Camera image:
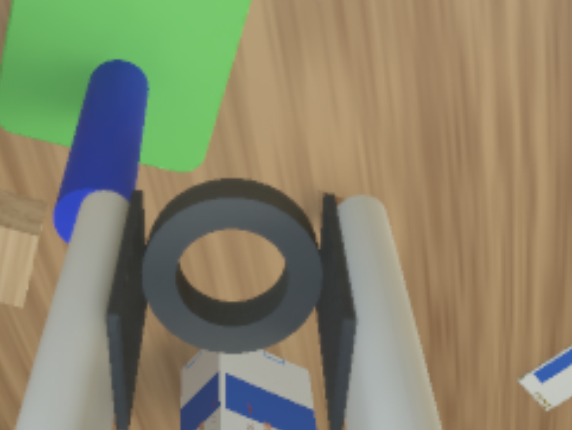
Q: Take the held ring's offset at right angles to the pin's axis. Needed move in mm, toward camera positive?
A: -13 mm
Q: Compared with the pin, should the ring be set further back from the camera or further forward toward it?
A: Further back
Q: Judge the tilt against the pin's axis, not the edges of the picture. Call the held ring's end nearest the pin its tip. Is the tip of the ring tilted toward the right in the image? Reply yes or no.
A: yes
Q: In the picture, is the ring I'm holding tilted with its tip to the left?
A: No
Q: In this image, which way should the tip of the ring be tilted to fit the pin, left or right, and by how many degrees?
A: Left, 3.1 degrees
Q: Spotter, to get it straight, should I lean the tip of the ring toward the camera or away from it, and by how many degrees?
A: Toward the camera, 10.3°
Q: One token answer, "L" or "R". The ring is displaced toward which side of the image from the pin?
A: R
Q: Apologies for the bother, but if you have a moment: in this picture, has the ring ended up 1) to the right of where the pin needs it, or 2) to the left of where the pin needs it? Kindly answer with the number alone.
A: 1
